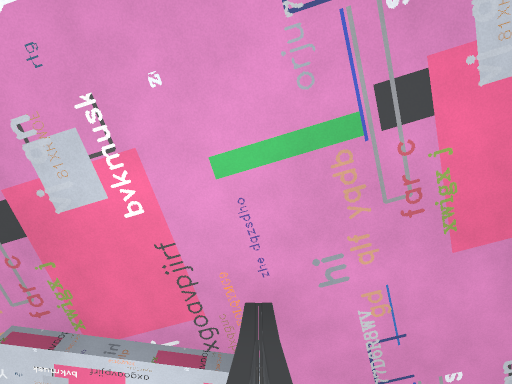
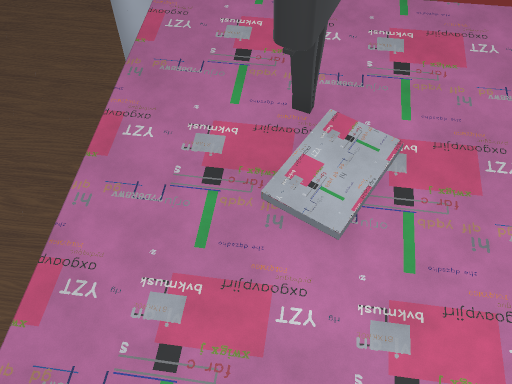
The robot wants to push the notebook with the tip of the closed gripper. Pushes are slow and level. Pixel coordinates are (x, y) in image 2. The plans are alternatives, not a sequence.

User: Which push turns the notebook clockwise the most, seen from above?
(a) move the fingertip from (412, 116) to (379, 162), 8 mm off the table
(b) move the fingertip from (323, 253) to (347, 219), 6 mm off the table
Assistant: (a)

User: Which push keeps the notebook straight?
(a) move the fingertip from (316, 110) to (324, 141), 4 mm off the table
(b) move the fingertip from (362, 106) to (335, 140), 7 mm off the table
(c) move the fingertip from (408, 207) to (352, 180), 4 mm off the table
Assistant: (c)

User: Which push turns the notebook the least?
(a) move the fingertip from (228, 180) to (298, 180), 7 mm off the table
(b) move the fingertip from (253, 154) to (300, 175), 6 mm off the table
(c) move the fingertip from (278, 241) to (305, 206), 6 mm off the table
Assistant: (c)

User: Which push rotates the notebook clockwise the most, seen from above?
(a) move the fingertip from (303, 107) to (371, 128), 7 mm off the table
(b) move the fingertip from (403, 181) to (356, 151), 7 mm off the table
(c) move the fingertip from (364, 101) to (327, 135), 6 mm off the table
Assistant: (a)
